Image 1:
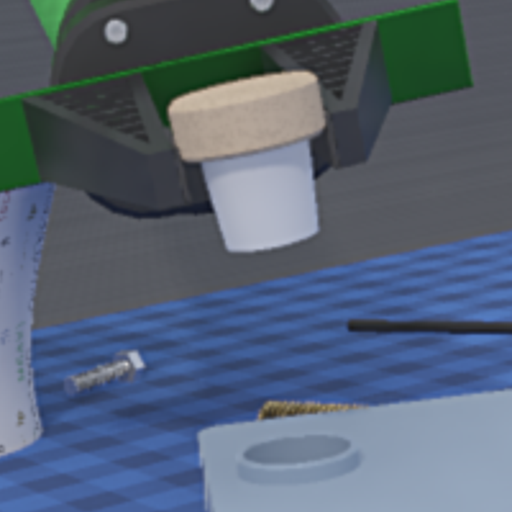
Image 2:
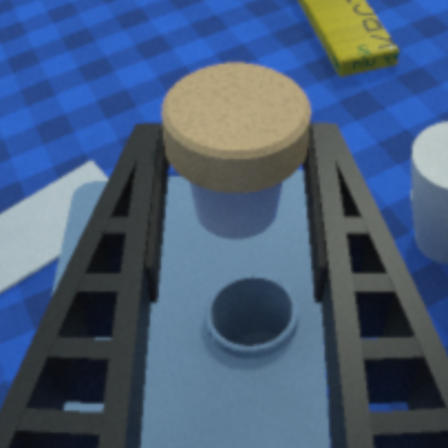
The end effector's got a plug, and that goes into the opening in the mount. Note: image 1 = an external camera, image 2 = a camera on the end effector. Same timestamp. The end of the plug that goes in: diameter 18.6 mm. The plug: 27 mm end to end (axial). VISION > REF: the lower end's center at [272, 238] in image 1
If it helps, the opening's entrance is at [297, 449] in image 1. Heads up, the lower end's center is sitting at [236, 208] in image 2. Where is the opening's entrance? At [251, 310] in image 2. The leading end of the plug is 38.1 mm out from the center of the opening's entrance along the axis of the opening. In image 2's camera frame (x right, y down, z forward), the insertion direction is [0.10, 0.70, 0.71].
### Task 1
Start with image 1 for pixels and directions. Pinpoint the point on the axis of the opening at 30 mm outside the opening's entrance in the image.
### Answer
[279, 284]
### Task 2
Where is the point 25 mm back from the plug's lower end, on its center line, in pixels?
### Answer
[243, 96]
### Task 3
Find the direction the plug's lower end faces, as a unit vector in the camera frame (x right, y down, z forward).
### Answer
[0.20, 0.94, 0.27]
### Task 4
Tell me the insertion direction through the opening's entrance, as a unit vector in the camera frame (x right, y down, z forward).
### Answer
[0.10, 0.97, 0.24]
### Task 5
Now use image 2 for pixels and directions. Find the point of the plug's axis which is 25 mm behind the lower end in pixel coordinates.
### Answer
[236, 110]
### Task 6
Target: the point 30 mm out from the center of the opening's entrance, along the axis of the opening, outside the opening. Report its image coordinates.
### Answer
[238, 231]
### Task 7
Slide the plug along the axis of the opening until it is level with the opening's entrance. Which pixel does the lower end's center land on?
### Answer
[252, 313]
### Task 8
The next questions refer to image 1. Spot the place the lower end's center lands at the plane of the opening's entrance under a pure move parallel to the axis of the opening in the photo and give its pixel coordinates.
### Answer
[294, 448]
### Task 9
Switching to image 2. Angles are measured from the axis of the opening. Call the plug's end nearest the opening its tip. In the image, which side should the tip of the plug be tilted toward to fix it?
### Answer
Right
